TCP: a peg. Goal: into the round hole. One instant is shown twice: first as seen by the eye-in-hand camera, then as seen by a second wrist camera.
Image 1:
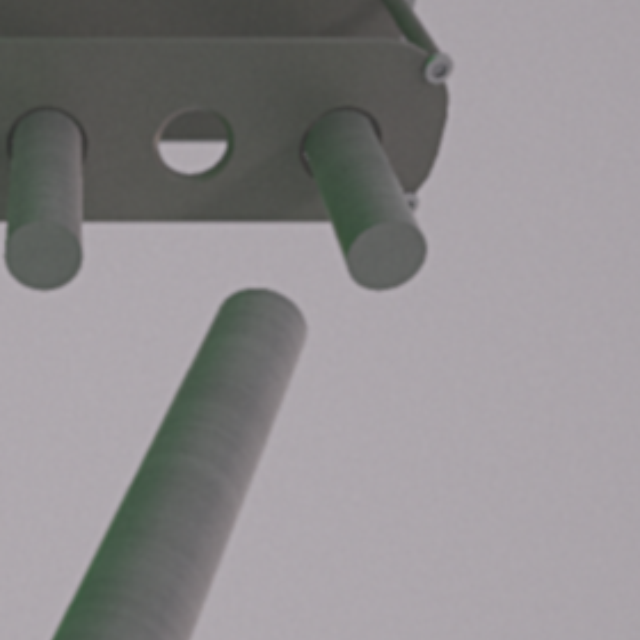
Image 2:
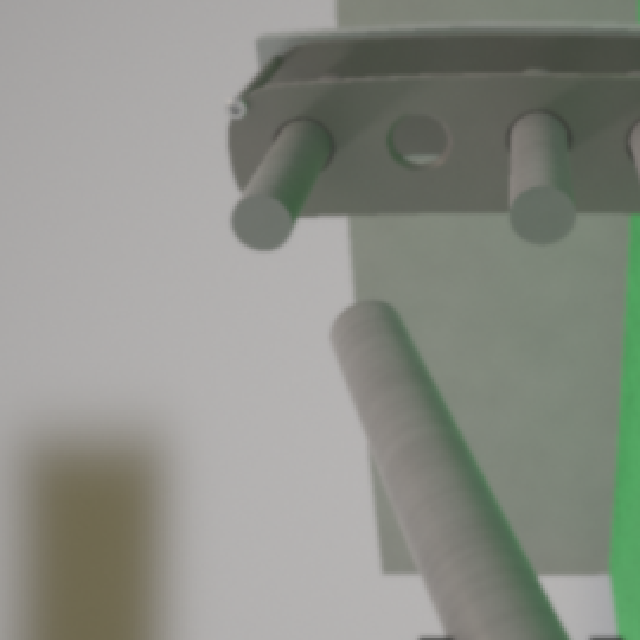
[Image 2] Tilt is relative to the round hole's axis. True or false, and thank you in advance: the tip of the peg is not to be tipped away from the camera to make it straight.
True

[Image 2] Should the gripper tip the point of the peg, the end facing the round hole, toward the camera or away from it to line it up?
Toward the camera

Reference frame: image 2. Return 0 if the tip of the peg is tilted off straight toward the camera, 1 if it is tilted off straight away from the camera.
1

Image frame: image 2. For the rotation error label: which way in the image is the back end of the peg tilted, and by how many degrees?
Right, 20°

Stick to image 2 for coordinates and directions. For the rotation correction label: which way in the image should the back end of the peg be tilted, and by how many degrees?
Left, 20°

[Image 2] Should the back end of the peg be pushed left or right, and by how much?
Left, 20°

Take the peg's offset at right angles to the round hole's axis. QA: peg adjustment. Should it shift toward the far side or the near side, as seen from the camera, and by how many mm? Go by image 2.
Near side, 9.2 mm

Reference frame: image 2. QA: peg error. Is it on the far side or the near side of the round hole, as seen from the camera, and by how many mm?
Far side, 9.2 mm
